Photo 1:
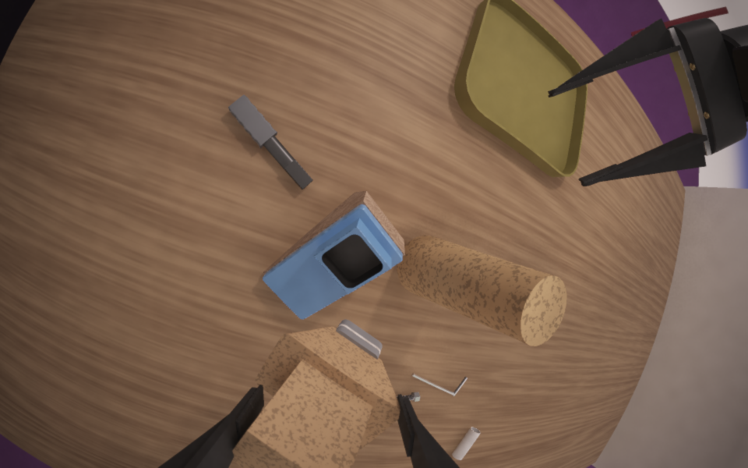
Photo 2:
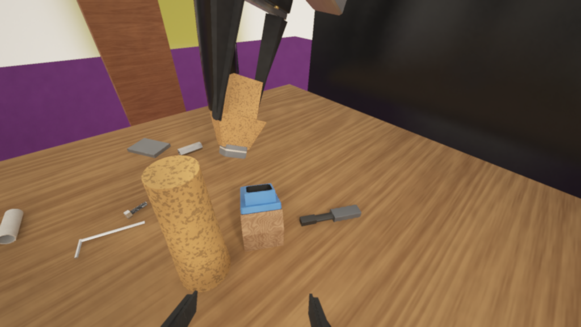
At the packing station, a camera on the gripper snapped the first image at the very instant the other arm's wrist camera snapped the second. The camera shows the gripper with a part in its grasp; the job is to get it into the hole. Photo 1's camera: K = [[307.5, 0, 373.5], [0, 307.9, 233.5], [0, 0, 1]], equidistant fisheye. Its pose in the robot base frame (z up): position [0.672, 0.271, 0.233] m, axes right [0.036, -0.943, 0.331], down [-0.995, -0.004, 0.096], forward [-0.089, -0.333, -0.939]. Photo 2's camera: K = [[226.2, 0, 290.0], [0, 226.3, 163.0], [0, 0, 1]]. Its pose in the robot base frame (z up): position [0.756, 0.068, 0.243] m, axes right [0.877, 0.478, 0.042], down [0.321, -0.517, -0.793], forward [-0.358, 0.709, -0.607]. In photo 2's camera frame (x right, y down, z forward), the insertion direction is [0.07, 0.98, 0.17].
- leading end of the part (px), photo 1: [352, 345]
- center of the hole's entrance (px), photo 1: [352, 262]
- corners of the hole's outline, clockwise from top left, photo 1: [318, 257], [356, 231], [386, 268], [348, 290]
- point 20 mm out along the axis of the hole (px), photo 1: [347, 280]
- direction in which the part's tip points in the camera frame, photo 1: [0.20, -0.18, 0.96]
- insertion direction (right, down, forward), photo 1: [0.06, -0.40, 0.92]
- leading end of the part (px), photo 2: [232, 155]
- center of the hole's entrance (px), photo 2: [258, 188]
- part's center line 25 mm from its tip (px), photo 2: [235, 134]
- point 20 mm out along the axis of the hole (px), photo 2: [257, 171]
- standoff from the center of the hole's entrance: 39 mm
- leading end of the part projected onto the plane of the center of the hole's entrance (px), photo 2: [235, 187]
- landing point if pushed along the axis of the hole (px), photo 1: [359, 304]

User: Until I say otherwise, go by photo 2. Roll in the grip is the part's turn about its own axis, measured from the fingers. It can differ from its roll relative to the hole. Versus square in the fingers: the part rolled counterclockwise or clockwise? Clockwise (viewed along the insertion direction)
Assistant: clockwise

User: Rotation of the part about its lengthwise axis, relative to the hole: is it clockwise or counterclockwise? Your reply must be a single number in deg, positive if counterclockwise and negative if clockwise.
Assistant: 21.3

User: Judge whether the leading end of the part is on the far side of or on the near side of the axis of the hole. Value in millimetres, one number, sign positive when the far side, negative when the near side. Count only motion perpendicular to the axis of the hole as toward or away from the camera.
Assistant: 15

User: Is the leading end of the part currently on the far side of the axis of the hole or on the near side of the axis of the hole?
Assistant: far side

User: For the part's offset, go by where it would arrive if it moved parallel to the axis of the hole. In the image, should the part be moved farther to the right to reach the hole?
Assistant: Yes

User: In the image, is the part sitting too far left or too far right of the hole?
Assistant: Left

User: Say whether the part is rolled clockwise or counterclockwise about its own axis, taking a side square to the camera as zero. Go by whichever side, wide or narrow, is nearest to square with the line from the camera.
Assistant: counterclockwise

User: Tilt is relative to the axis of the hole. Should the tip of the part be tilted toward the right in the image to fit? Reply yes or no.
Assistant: yes
